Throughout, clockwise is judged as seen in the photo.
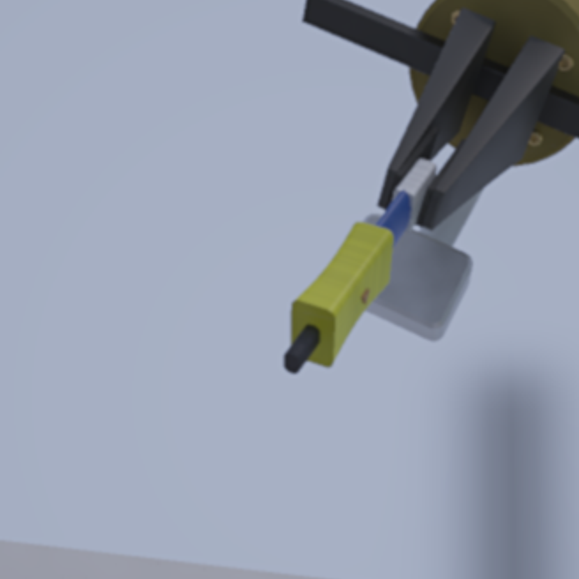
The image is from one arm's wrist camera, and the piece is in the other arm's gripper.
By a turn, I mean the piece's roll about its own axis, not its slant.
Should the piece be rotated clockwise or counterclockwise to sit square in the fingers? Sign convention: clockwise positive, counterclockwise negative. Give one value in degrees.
+10
